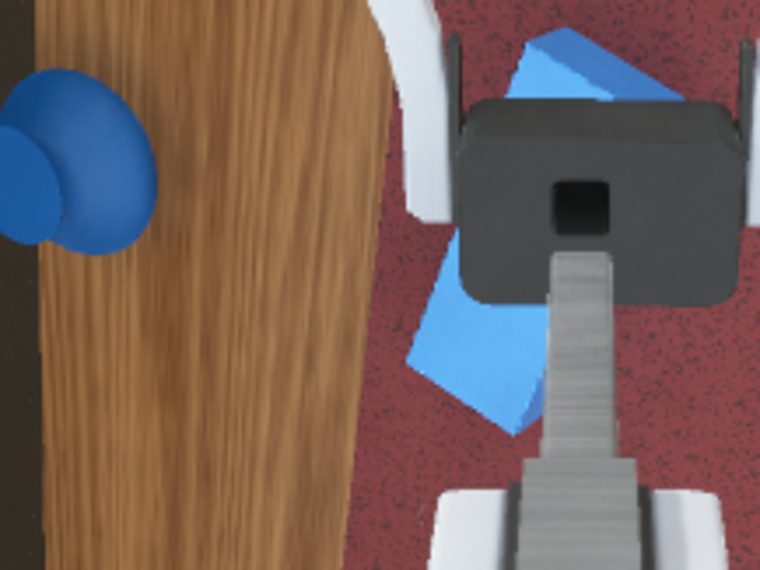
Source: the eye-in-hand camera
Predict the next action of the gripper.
It's lined up and straight, so guide it straight in.
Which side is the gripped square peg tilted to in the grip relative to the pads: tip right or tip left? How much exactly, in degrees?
0 degrees
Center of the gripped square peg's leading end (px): (581, 279)
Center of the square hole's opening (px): (581, 208)
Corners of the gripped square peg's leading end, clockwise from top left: (550, 251), (612, 252), (611, 307), (550, 306)
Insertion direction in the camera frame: [-0.02, -0.50, 0.86]
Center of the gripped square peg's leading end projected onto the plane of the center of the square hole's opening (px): (581, 208)
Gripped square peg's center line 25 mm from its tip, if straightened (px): (580, 371)
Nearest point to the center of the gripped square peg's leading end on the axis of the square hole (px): (581, 279)
